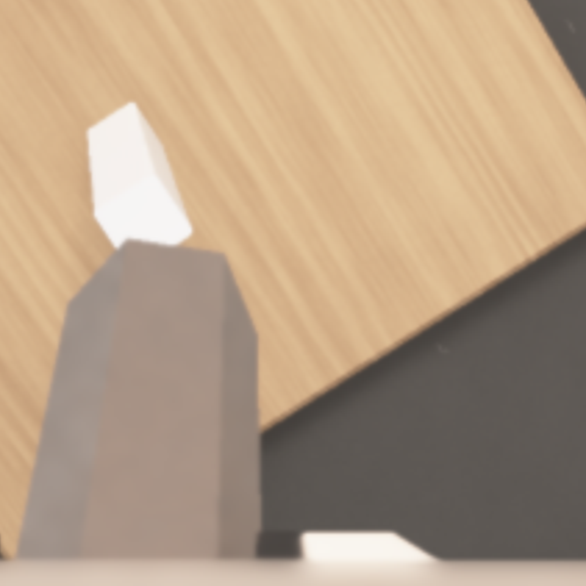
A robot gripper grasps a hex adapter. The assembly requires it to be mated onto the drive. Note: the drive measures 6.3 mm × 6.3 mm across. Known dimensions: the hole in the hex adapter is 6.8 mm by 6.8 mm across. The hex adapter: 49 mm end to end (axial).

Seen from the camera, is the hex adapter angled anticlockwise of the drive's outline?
No
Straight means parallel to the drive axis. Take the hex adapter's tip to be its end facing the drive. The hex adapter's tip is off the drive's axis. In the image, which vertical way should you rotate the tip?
Down
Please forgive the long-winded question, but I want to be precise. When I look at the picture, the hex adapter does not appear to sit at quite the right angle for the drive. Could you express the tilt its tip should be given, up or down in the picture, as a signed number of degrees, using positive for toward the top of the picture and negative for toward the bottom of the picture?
-13°
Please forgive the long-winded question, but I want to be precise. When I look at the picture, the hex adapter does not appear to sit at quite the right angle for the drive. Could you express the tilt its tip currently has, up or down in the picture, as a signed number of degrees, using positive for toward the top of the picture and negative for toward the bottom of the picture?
+13°
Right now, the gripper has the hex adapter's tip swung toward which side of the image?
Right
